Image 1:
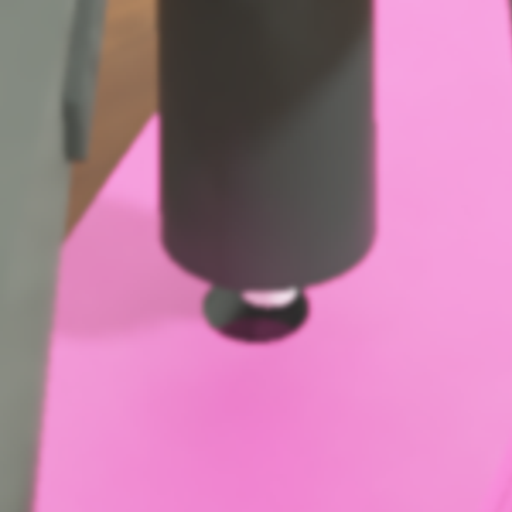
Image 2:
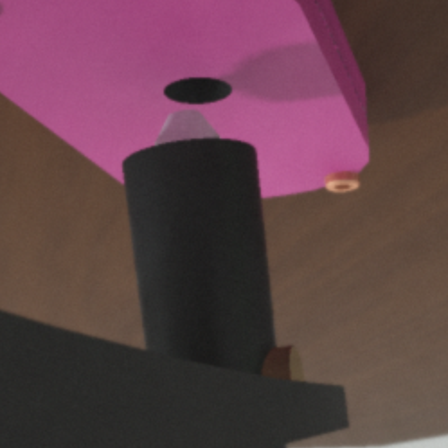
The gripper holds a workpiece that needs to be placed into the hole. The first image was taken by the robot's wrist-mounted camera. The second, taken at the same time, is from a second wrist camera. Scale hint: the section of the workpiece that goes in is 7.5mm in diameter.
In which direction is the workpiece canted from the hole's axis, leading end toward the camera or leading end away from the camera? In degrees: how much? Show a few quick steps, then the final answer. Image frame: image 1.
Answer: If it were straight, the workpiece would be seen about 49° from end-on
It's seen about 54° from end-on
Its tail end leans 54 - 49 = 5° away from the camera, so its leading end points toward the camera
So: toward, 5 degrees
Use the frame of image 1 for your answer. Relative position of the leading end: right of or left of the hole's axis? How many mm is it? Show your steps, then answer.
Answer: Leading end at [268, 288], hole at [256, 307]
Gap along the axis ≈ 3.1 mm
Pushed straight in, it lands at [268, 322]
Its miss has a component of 12.3 px right
Scale that way ≈ 14.16 px/mm
Offset = 12.3 / 14.16 = 0.9 mm
So: right, 0.9 mm
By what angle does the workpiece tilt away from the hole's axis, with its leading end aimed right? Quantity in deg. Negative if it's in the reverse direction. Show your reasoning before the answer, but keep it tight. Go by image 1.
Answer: Leading end at [268, 288]
20 mm back along its center line: [266, 42]
If it were straight, that would be at [273, 57]
The difference has a component of 7.0 px left
At about 15.13 px/mm, that's 7.0 / 15.13 = 0.5 mm
Its tail end leans asin(0.5 / 20) = 1° that way, so its leading end points right
So: 1
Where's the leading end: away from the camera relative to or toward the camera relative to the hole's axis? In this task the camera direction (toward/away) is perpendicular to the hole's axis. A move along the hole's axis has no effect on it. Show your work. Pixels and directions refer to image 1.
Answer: Image 1: leading end at [268, 288], hole at [256, 307]
Image 2: leading end at [184, 115], hole at [197, 91]
Let g be the gap along the axis, d the offset away from image 1's camera, and s the offset to the right in image 1
s ≈ 0.9 mm
In image 1 it looks 1.3 mm out along the axis: 0.75 g + 0.66 d = 1.3
In image 2 it looks -1.6 mm across the axis (right is positive): 0.61 d - 0.79 s = -1.6
Solving: g = 3.0 mm, d = -1.5 mm
So: toward
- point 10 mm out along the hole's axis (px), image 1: [258, 197]
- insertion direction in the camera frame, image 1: [-0.02, 0.84, 0.54]
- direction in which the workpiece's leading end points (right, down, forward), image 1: [0.00, 0.88, 0.47]
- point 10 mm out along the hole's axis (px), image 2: [201, 175]
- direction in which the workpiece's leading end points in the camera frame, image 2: [-0.12, -0.99, 0.08]
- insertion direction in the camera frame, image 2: [-0.05, -0.99, 0.14]
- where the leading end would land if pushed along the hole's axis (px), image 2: [183, 89]
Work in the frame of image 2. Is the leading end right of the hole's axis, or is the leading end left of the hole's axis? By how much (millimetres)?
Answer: left, 1.6 mm
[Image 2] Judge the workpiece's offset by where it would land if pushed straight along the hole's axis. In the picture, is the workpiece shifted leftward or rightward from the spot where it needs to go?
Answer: It's shifted leftward.
